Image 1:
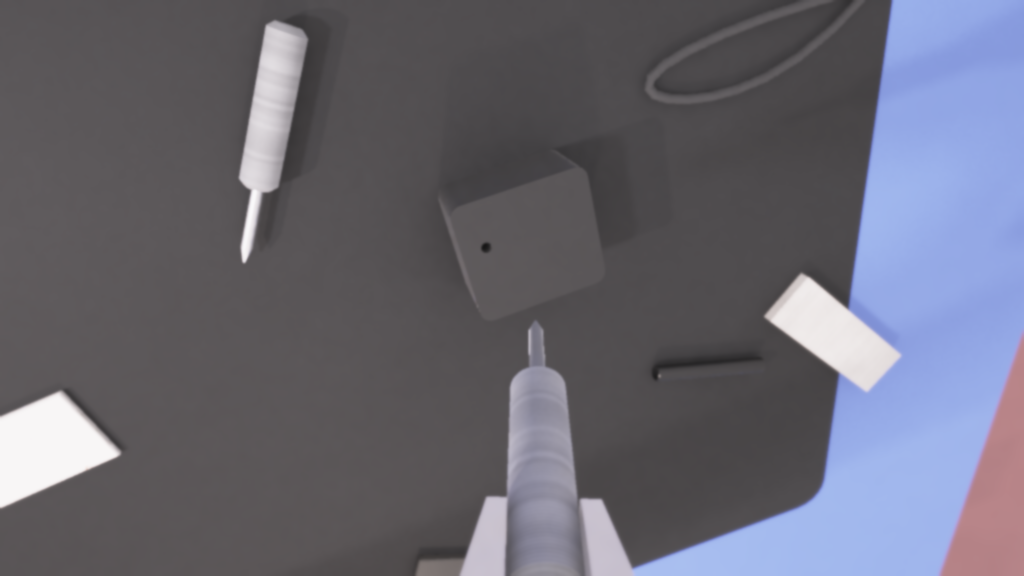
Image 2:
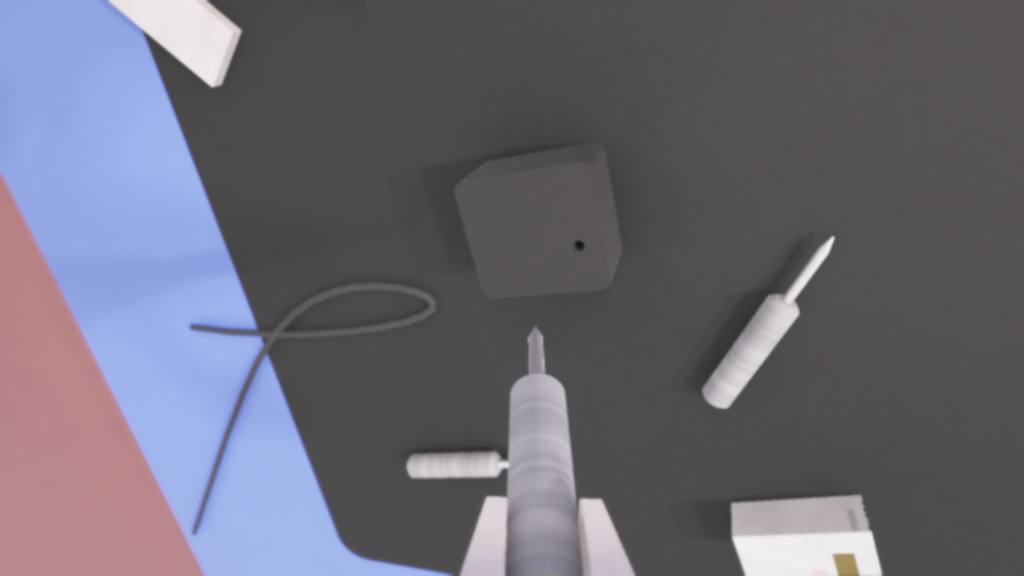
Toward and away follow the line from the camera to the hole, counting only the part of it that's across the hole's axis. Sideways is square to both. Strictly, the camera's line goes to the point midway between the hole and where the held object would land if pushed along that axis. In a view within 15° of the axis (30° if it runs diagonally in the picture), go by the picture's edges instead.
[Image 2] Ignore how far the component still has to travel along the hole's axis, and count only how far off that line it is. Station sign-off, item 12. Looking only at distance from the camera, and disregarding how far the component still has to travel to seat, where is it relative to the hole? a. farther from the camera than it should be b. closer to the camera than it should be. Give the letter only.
a
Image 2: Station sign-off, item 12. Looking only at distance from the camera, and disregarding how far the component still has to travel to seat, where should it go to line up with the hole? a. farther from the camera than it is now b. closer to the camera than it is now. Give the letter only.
b
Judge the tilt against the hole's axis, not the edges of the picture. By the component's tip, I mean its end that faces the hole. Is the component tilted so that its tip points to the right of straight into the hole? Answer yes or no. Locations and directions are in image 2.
no
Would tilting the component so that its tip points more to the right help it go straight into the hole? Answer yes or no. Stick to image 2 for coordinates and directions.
yes
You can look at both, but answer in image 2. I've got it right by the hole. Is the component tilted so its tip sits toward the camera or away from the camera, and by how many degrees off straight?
Tip away from the camera, 7°
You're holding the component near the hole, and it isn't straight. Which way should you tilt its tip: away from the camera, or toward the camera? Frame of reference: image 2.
toward
